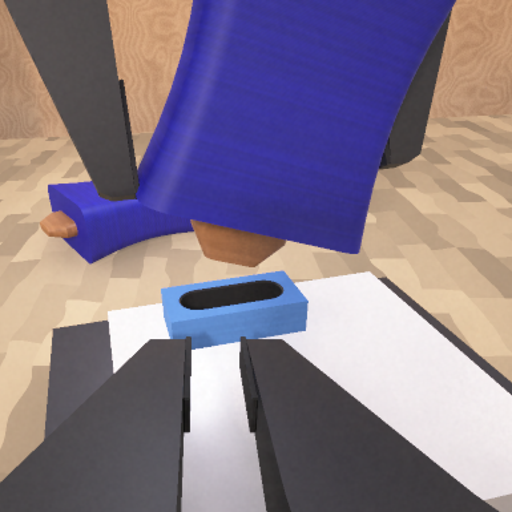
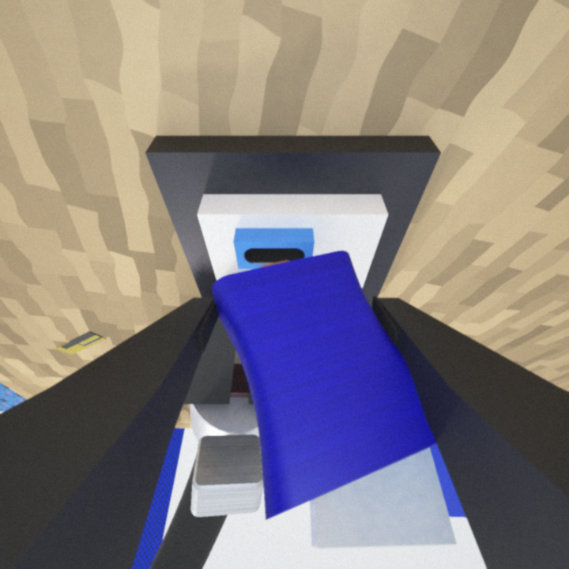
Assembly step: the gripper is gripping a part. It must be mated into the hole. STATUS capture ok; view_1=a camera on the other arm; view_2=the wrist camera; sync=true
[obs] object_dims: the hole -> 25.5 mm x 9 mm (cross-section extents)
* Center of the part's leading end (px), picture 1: (229, 260)
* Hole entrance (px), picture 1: (231, 294)
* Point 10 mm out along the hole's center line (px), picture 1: (231, 257)
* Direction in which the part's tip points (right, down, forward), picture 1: [-0.27, 0.85, 0.45]
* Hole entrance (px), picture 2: (274, 256)
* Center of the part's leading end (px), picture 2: (274, 266)
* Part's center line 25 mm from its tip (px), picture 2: (296, 315)
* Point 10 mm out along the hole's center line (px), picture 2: (273, 273)
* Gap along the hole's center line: 8 mm
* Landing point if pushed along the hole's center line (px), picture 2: (275, 252)
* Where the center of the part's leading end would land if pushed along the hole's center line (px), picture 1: (230, 289)
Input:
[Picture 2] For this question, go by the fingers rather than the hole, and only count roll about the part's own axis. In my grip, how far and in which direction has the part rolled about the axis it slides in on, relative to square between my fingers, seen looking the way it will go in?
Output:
3° clockwise
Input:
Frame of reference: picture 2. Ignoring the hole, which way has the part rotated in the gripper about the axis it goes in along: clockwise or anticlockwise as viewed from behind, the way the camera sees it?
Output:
clockwise
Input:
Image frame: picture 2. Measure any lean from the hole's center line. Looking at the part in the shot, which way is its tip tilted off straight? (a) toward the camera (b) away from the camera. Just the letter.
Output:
b
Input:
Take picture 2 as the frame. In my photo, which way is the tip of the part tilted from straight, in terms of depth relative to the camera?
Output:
Away from the camera
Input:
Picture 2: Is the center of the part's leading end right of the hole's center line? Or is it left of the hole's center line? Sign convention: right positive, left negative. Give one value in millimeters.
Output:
0
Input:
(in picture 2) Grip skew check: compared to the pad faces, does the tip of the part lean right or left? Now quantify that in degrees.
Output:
19 degrees left
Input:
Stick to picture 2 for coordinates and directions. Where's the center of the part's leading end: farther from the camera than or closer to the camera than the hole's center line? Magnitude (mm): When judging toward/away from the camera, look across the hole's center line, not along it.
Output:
3 mm closer
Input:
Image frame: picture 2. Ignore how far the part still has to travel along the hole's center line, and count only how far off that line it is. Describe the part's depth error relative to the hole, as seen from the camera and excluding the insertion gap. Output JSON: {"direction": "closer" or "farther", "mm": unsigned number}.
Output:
{"direction": "closer", "mm": 3}
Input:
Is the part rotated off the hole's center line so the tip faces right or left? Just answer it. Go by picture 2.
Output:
Left
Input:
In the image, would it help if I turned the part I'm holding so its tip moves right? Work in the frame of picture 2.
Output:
Yes
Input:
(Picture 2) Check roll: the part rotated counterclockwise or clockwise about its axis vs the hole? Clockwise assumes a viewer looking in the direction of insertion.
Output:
Clockwise
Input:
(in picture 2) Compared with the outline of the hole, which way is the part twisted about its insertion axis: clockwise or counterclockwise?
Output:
It's twisted clockwise.
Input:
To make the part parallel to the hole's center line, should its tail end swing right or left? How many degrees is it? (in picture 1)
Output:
18 degrees left
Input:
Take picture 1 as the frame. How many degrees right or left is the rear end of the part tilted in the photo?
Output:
18° right.
